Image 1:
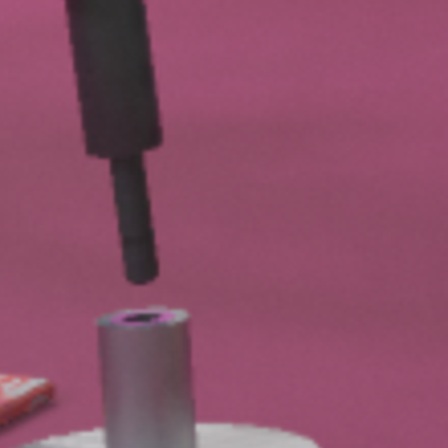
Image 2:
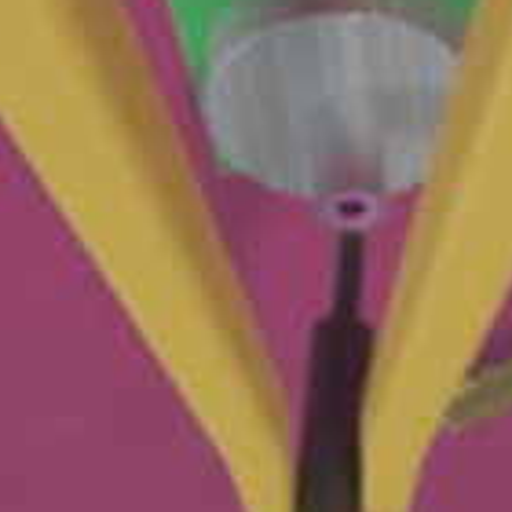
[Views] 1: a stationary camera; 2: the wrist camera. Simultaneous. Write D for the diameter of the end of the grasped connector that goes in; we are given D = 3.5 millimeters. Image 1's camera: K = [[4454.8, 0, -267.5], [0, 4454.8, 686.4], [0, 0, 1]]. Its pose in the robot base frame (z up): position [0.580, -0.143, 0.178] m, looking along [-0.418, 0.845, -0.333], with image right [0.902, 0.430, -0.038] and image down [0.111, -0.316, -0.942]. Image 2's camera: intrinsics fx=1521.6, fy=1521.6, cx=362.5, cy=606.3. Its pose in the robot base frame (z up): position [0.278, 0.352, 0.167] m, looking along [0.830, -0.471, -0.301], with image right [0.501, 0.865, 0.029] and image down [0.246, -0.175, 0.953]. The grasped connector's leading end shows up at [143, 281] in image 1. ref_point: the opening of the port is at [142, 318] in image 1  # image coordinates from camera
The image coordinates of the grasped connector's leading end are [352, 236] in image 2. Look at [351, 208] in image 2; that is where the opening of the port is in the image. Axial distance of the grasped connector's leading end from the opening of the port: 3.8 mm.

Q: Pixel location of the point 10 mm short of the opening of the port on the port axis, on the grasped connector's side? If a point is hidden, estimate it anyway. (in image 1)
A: [136, 220]
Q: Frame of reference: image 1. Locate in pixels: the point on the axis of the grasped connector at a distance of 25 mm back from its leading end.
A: [110, 39]
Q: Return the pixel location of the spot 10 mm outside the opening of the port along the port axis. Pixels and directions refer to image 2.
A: [353, 275]
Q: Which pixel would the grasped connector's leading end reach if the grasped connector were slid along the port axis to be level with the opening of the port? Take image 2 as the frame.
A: [352, 211]
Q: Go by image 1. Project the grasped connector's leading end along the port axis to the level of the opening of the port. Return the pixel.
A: [145, 318]
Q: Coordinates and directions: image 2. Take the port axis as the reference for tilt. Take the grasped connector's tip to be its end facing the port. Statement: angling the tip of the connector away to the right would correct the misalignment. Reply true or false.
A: false
